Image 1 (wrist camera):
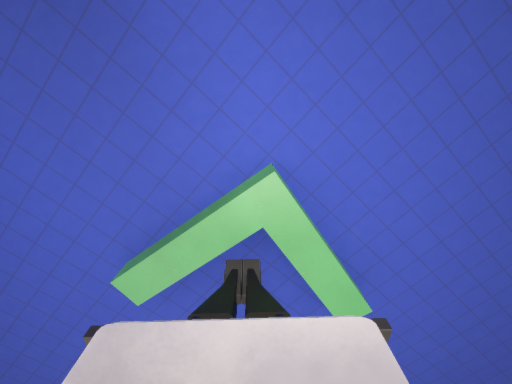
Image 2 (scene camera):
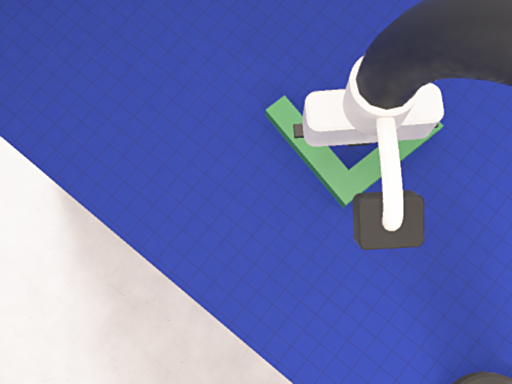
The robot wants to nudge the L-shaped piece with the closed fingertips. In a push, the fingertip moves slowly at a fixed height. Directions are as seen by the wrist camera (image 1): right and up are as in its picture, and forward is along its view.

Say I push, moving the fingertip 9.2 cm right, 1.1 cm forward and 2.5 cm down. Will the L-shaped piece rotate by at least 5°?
Yes.

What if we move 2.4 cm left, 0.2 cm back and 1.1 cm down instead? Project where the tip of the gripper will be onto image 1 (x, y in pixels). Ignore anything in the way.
(204, 281)

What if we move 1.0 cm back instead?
(242, 267)

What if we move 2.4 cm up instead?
(243, 225)

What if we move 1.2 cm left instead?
(224, 263)
